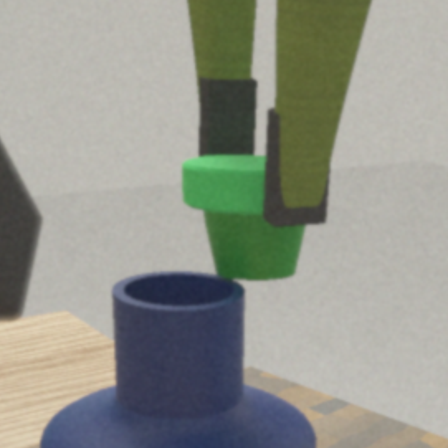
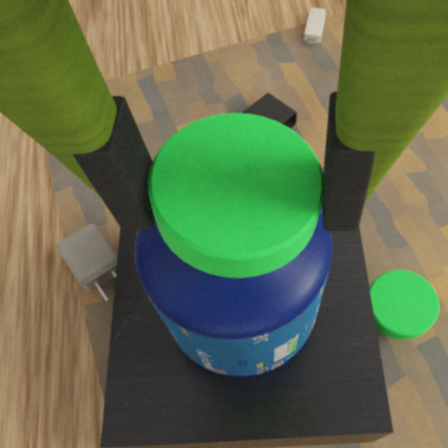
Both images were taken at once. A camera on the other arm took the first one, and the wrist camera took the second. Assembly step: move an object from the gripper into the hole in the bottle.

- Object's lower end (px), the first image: [255, 272]
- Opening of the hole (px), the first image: [179, 289]
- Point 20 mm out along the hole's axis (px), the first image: [178, 216]
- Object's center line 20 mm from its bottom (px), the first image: [255, 202]
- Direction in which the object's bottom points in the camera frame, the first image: [-0.02, 0.94, 0.35]
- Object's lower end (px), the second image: [236, 242]
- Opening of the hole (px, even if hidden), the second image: [223, 173]
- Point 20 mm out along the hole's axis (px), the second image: [217, 129]
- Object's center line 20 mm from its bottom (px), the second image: [237, 204]
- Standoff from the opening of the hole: 1.2 mm
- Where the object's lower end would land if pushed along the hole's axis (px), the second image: [236, 244]
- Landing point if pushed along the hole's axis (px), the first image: [255, 275]

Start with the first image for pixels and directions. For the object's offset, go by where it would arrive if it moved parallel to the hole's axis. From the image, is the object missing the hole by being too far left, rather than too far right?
No

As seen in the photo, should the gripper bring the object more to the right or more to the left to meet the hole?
It should bring it more to the left.

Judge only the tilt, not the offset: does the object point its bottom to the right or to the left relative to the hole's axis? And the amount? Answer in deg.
1° right

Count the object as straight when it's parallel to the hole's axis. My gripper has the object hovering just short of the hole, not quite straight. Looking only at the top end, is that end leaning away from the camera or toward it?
Away from the camera.

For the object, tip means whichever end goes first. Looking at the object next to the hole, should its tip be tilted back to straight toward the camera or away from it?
Its tip should be tilted back away from the camera.

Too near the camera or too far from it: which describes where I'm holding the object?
Too far from it.

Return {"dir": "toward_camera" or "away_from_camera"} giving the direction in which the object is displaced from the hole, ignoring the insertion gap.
{"dir": "away_from_camera"}
